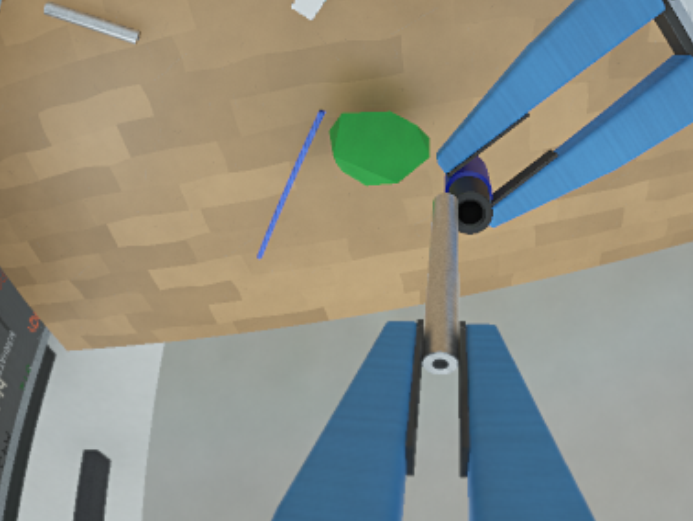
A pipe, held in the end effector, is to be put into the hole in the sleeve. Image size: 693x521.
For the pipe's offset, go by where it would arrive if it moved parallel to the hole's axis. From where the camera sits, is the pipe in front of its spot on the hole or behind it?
in front
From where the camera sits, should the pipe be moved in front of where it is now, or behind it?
behind
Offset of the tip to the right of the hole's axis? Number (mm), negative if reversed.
-9.3
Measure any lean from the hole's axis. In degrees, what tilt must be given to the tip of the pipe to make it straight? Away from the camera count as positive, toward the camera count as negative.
+14°
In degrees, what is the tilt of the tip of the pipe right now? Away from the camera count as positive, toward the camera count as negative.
-14°
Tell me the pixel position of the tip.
(445, 203)
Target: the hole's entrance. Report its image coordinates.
(470, 213)
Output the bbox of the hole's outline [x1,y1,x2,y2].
[457, 201, 483, 225]
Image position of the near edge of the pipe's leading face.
(445, 192)
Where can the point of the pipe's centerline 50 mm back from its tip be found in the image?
(442, 296)
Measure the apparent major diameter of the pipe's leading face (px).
26 px
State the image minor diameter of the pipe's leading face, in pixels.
21 px
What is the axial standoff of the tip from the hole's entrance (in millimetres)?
2.5 mm
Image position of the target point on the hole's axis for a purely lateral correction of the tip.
(470, 216)
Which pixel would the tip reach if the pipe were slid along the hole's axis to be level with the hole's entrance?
(445, 201)
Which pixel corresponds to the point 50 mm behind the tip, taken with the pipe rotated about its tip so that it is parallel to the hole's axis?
(443, 263)
